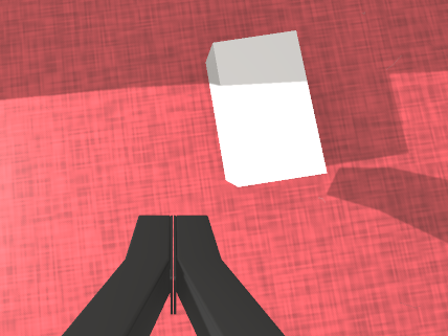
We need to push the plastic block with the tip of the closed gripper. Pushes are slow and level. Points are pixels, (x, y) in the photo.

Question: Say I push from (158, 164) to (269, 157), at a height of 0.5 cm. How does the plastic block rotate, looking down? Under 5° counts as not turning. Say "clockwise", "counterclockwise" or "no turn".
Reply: counterclockwise
